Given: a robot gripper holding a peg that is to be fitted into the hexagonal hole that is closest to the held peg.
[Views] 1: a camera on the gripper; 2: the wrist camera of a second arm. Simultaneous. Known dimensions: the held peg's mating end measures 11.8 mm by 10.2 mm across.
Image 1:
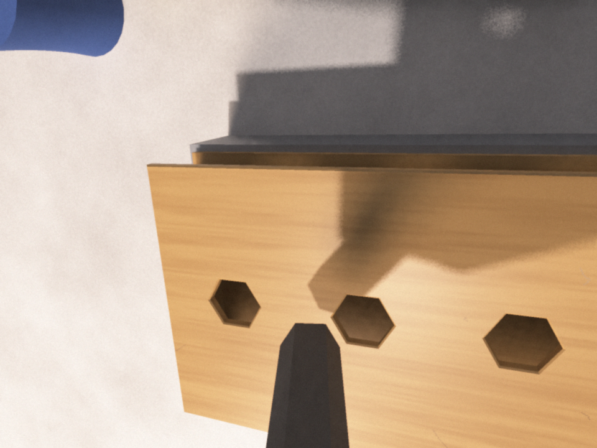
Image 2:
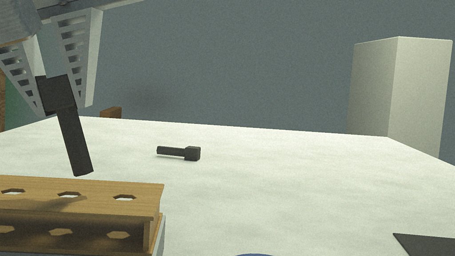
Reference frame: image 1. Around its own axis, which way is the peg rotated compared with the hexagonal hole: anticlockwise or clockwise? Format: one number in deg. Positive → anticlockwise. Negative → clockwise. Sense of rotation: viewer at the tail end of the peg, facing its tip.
-3
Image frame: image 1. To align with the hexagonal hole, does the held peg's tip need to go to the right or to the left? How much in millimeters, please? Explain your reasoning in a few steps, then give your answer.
Tip at (309, 346), hexagonal hole at (362, 321)
Gap along the axis ≈ 12.5 mm
Pushed straight in, it lands at (326, 314)
Its miss has a component of 35.0 px to the left
Scale that way ≈ 4.61 px/mm
Offset = 35.0 / 4.61 = 7.6 mm
Answer: Right, 7.6 mm
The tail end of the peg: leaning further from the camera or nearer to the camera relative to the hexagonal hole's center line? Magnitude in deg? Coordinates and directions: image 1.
Nearer, 7°
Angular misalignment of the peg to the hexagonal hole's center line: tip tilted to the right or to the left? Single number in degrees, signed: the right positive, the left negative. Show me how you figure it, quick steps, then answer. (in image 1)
Tip at (309, 346)
20 mm back along its center line: (308, 422)
If it were straight, that would be at (270, 419)
The difference has a component of 35.8 px to the right
At about 6.67 px/mm, that's 35.8 / 6.67 = 5.4 mm
Its tail end leans asin(5.4 / 20) = 16° that way, so its tip points to the left
Answer: -16
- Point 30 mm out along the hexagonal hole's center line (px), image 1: (325, 420)
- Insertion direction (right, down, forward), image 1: [0.33, -0.30, 0.90]
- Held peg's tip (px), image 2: (83, 173)
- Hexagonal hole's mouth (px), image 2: (69, 194)
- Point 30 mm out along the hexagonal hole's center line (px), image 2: (70, 142)
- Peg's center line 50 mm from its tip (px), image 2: (60, 87)
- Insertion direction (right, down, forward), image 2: [-0.07, 0.99, 0.12]
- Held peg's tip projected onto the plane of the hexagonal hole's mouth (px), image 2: (83, 195)
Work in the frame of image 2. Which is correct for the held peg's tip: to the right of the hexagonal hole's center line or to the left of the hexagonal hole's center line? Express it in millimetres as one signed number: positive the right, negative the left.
7.7
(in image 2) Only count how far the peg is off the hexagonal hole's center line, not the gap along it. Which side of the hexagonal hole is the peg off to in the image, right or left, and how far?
Right, 7.7 mm
